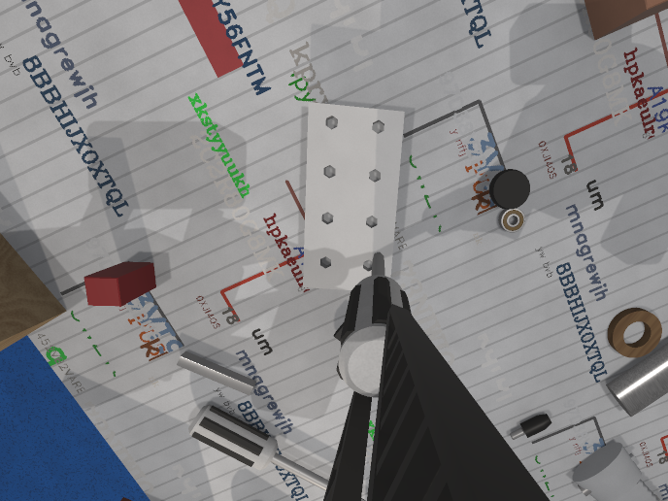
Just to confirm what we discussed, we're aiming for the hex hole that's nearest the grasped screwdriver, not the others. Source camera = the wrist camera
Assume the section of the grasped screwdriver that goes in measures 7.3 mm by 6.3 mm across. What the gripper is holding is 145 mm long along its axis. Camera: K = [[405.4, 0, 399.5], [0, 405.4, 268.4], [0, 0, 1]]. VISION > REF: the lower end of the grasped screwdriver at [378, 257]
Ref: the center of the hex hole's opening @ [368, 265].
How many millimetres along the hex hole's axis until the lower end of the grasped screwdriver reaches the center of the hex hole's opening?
Can't tell exactly from nearly end-on: roughly 0 to 15 mm. A side view would settle it.
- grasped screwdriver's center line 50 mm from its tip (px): [378, 278]

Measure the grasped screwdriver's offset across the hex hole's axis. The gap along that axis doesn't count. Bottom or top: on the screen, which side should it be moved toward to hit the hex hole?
bottom

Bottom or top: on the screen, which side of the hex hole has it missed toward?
top

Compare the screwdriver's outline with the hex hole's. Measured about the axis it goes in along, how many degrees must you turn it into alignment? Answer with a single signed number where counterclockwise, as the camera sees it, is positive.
+11 degrees
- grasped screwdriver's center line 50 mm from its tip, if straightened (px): [378, 278]
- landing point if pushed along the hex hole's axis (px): [378, 255]
